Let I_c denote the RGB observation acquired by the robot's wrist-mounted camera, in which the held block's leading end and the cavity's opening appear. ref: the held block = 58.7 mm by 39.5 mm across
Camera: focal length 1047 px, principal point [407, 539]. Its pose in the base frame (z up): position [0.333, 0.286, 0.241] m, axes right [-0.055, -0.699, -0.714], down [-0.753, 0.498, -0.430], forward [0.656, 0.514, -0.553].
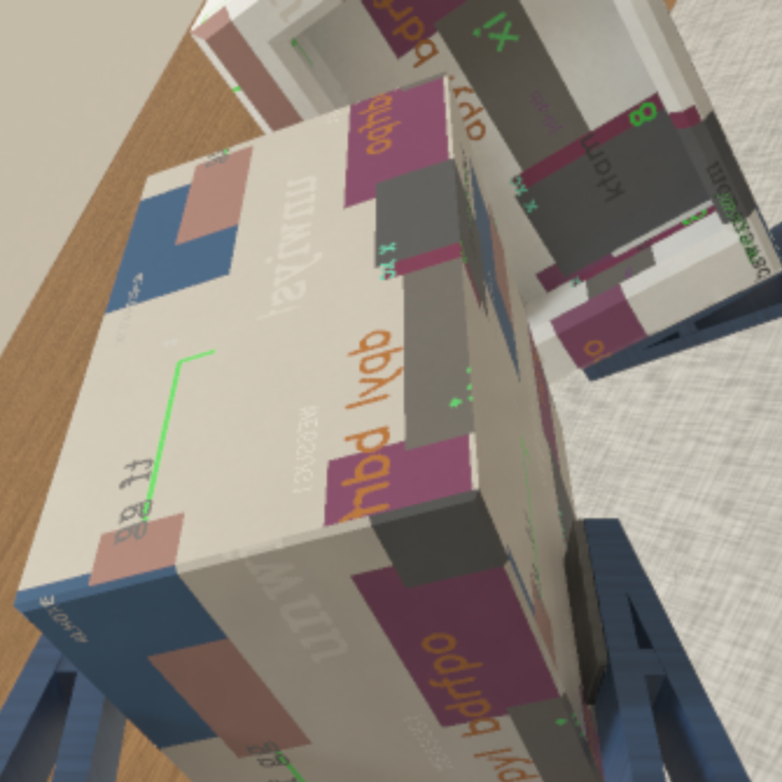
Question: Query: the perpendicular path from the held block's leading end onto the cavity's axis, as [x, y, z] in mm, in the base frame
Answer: [-0.7, -23.4, -4.9]

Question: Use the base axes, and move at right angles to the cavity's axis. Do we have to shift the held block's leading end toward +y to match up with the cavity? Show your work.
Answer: Move to the right ≈ 19.9 mm, along [-0.10, -0.70, -0.71]
Move further from the camera ≈ -13.2 mm, along [-0.10, 0.71, -0.69]
y: 19.9 × -0.7 + -13.2 × 0.71 = -23.3 mm
=> No

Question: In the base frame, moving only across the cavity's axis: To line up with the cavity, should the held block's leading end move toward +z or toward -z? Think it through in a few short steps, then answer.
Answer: Move to the right ≈ 19.9 mm, along [-0.10, -0.70, -0.71]
Move further from the camera ≈ -13.2 mm, along [-0.10, 0.71, -0.69]
z: 19.9 × -0.71 + -13.2 × -0.69 = -5.0 mm
=> -z

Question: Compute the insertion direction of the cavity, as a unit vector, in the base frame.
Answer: [0.99, 0.00, -0.14]

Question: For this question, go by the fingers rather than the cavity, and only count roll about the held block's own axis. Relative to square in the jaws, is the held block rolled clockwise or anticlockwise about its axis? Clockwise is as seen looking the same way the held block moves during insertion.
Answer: Anticlockwise

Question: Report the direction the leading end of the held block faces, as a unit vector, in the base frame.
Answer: [1.00, -0.02, -0.05]

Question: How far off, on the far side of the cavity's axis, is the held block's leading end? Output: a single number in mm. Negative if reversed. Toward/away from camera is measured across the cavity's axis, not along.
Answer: 13.2

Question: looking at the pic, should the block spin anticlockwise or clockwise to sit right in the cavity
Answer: anticlockwise

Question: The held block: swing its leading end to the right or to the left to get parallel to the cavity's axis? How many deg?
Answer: Right, 3°

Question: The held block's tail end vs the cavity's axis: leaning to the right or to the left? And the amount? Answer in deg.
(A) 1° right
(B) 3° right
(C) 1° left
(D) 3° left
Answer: B

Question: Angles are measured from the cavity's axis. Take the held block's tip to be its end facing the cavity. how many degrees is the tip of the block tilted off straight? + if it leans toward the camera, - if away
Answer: +4°

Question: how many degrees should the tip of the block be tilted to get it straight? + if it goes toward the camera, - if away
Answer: -4°

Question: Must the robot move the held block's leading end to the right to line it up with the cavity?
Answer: Yes

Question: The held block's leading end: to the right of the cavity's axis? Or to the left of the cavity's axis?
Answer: Left

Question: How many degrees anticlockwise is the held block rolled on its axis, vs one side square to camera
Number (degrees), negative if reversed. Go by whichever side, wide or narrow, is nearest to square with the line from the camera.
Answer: 22

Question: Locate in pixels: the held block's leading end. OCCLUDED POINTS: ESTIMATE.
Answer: [377, 313]

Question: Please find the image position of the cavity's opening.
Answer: [518, 145]

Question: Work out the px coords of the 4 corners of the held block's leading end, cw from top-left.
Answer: [154, 176], [444, 74], [557, 423], [329, 483]

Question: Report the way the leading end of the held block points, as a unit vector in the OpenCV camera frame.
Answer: [-0.01, -0.74, 0.67]

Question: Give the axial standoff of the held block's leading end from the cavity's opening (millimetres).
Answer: 26.5 mm

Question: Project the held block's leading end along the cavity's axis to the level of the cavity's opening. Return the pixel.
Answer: [387, 224]
